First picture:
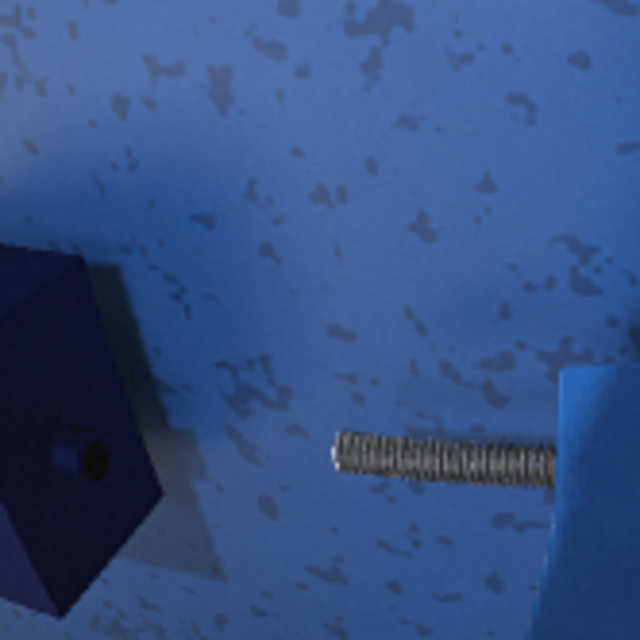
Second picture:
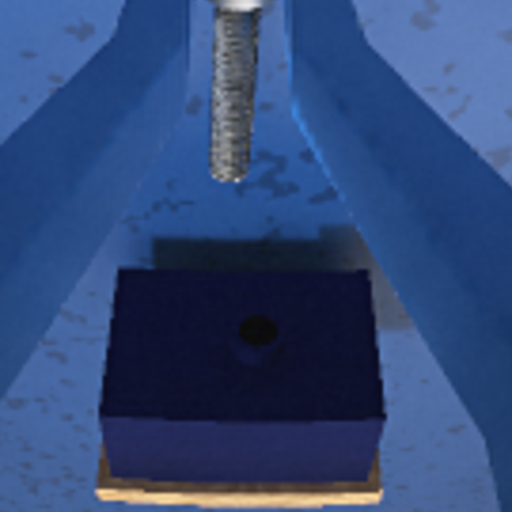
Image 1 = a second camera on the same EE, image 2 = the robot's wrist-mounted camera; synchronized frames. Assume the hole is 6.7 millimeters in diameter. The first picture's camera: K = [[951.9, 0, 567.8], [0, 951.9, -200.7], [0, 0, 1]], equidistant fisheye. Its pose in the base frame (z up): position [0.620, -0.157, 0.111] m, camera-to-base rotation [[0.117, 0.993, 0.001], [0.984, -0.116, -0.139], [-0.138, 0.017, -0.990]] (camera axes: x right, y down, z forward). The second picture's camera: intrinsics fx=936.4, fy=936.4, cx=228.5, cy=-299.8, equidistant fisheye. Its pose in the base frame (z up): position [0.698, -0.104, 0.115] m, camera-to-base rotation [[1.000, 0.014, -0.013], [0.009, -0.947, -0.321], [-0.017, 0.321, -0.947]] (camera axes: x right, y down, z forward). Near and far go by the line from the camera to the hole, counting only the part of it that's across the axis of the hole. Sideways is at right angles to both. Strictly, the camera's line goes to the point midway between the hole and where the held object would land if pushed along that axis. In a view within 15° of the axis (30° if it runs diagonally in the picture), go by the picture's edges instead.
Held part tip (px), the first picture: [341, 450]
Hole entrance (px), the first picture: [96, 460]
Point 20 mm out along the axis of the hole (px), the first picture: [218, 486]
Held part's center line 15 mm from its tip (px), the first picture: [456, 462]
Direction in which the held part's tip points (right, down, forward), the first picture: [-0.99, 0.09, 0.14]
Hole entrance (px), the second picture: [258, 330]
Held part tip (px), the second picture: [228, 168]
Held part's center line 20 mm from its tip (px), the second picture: [234, 69]
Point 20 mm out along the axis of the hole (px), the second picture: [262, 263]
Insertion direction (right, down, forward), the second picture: [-0.01, 0.95, 0.32]
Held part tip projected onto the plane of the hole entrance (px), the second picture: [226, 307]
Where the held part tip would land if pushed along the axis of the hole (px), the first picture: [103, 413]
